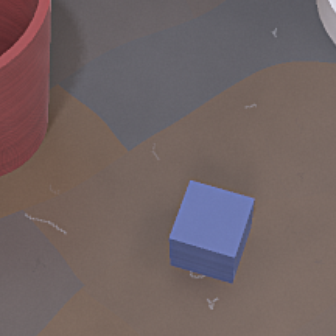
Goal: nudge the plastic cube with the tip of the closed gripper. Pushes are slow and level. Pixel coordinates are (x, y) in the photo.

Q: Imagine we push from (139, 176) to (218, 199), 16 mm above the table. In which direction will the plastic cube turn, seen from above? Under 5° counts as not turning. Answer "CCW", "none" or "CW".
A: CW
